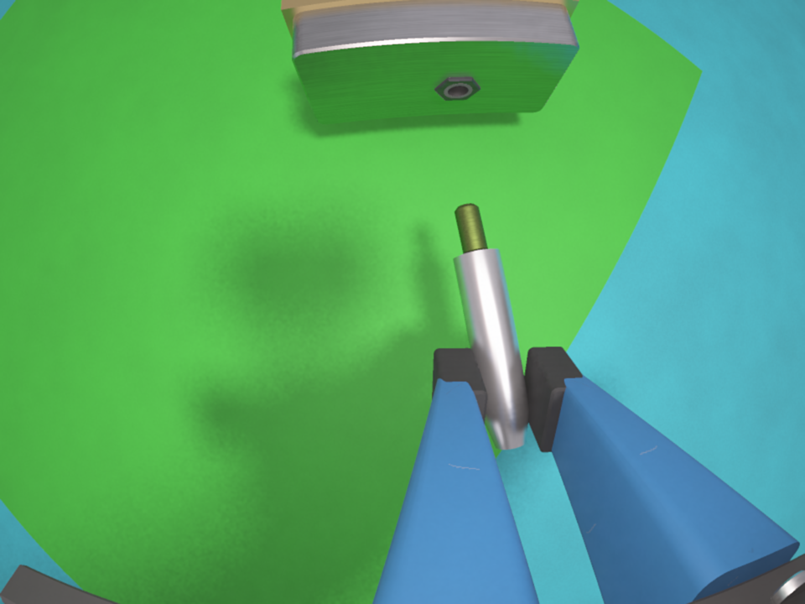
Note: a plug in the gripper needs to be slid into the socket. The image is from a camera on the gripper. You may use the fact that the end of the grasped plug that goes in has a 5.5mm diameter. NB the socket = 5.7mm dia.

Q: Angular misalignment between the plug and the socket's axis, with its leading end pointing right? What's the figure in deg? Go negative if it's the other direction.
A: -5

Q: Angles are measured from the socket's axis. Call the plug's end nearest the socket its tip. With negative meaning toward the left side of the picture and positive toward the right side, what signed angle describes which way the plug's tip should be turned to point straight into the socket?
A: +5°

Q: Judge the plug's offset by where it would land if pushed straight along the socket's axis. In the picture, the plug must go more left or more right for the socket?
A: More right

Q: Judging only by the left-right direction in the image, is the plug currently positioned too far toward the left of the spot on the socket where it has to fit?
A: Yes

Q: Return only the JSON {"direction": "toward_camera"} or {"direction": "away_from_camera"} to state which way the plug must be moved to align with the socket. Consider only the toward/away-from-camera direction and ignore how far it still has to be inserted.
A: {"direction": "away_from_camera"}

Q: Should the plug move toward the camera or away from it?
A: away

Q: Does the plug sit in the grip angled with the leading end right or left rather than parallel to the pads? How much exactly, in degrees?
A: left, 11 degrees
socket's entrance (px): [458, 91]
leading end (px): [465, 206]
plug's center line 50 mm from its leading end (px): [509, 433]
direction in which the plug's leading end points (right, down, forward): [-0.18, -0.98, 0.08]
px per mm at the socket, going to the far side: 1.9
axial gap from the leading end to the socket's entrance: 36 mm
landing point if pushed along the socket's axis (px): [446, 68]
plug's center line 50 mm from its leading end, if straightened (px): [487, 436]
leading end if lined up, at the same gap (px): [476, 217]
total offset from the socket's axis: 12 mm
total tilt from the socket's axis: 5 degrees
